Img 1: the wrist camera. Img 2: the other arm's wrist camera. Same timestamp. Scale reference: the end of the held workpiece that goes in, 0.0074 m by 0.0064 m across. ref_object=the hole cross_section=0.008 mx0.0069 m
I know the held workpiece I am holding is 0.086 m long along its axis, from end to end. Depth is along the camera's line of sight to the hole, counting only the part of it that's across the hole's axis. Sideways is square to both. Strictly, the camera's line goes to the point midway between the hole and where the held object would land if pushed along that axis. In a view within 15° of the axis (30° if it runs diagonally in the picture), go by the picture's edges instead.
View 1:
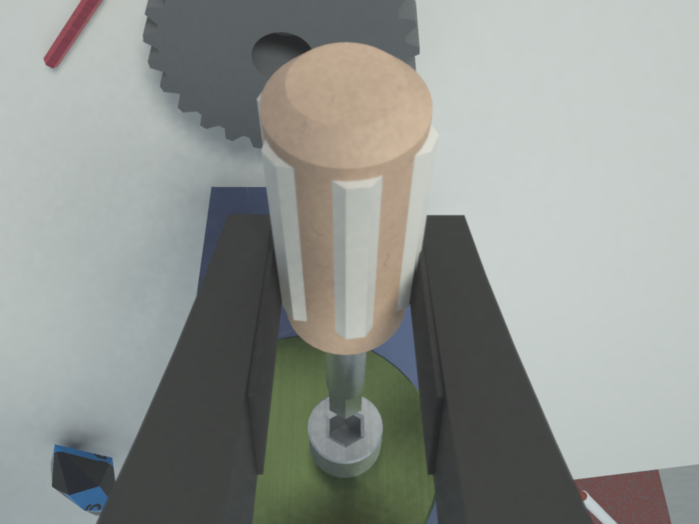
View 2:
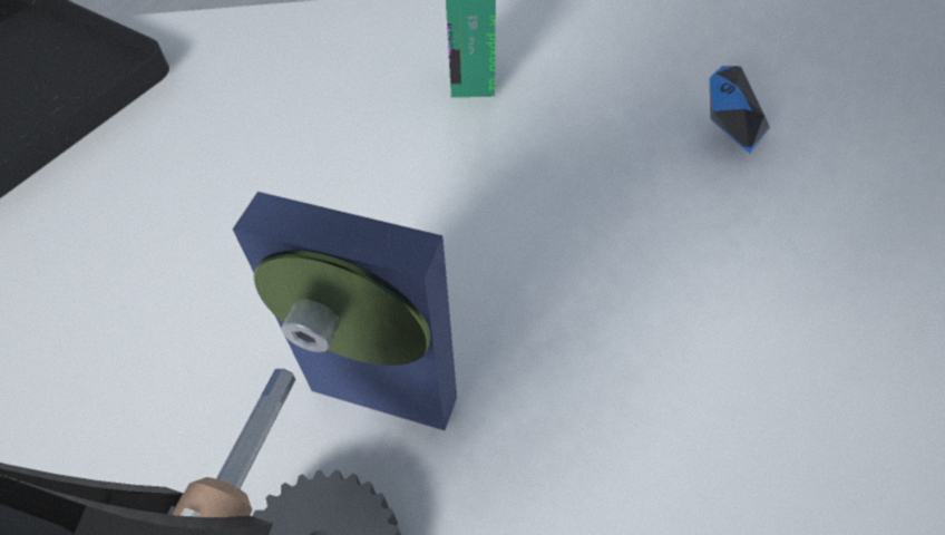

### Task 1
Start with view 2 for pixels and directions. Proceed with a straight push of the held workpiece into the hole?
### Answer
Yes. It's lined up and straight, so slide it straight in.
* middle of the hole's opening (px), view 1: [345, 426]
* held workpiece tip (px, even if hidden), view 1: [345, 402]
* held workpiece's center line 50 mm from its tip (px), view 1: [345, 267]
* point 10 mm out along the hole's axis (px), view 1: [345, 408]
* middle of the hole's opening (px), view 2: [304, 338]
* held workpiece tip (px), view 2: [286, 373]
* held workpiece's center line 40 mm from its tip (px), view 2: [221, 495]
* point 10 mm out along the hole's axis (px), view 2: [290, 365]
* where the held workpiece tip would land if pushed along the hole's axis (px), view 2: [304, 338]
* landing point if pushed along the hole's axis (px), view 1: [345, 426]
